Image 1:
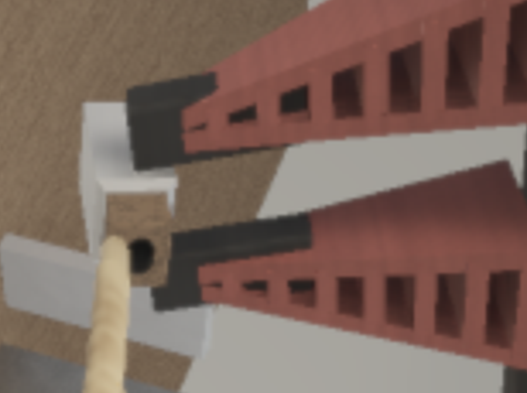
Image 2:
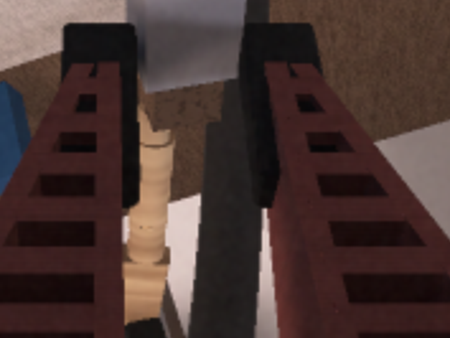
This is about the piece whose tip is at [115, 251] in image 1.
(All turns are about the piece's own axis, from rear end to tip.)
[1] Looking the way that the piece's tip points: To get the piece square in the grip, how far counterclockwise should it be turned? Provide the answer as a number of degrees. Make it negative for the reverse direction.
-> -18
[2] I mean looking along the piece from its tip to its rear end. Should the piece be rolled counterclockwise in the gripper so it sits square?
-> yes
